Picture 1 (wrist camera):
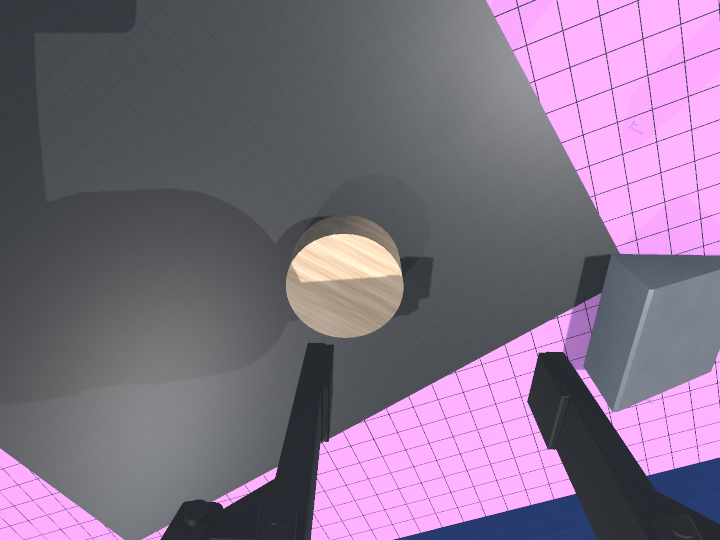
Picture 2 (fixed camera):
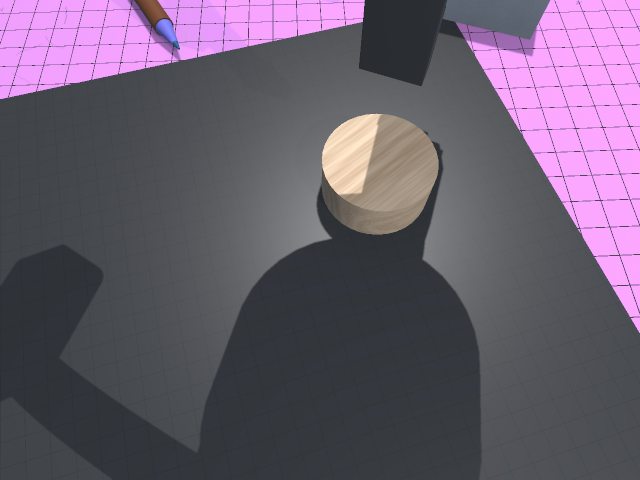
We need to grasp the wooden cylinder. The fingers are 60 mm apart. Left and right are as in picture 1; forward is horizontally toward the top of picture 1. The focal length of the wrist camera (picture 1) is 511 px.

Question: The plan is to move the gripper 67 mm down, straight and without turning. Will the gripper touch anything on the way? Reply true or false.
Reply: true

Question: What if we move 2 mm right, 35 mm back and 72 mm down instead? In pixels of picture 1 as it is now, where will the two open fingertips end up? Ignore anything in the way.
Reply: (348, 335) and (479, 340)

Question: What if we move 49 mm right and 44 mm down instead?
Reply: (469, 299) and (627, 305)
